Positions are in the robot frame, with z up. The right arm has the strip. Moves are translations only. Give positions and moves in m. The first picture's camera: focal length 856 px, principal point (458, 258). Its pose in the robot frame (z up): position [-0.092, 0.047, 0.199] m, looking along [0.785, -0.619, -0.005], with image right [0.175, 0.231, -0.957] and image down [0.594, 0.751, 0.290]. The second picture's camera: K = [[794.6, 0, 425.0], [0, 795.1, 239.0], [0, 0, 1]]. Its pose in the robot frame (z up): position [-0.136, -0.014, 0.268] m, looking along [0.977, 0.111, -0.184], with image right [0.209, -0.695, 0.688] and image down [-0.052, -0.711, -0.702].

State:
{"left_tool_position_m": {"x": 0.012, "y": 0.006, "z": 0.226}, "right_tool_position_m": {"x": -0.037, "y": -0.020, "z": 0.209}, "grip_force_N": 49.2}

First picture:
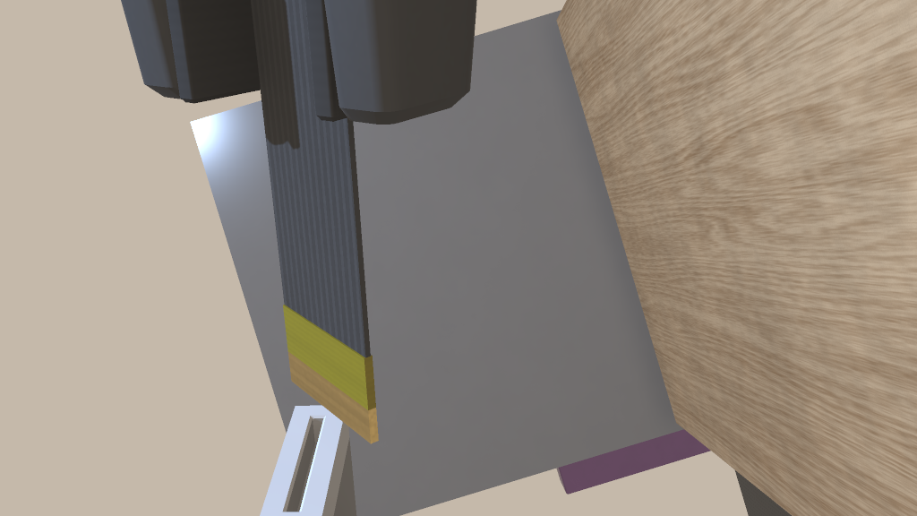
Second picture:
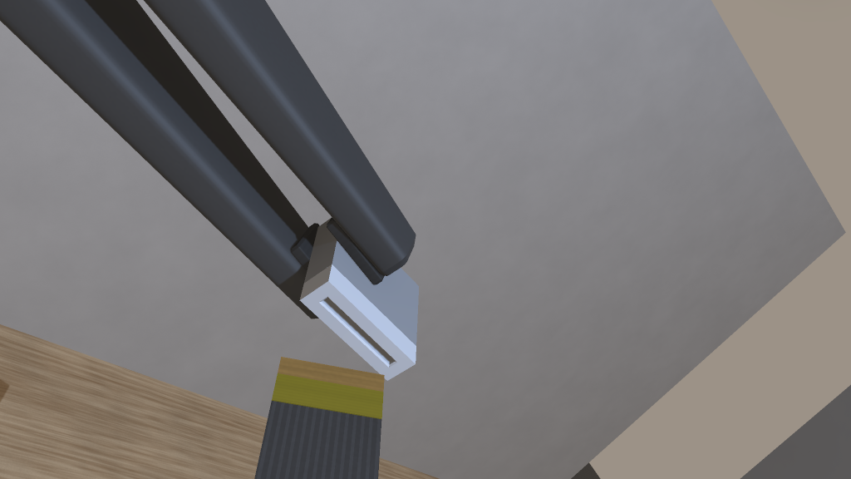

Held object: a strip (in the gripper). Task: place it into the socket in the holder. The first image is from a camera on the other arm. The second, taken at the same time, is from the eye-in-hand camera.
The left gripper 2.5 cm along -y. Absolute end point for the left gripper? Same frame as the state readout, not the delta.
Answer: {"x": 0.012, "y": -0.019, "z": 0.226}
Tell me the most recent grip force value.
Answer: 49.2 N
